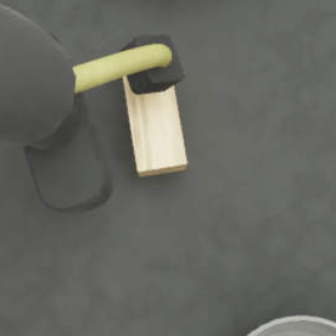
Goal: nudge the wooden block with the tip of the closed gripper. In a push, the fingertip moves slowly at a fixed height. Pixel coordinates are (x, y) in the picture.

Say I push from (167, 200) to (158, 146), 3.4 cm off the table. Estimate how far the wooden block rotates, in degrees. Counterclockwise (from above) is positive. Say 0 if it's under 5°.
0
